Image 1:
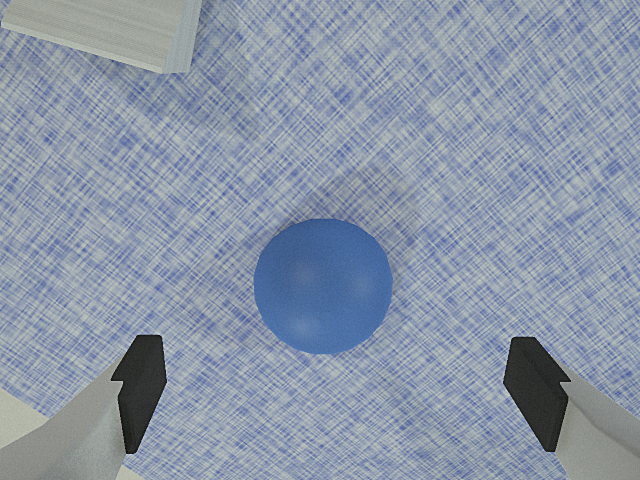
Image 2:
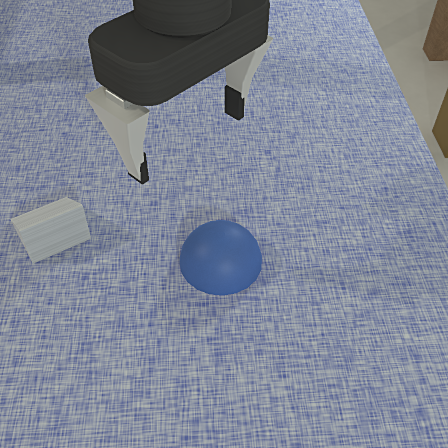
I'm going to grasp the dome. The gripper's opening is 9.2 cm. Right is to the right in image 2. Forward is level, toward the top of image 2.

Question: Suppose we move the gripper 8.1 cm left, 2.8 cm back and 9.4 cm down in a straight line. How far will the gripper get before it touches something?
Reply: All the way
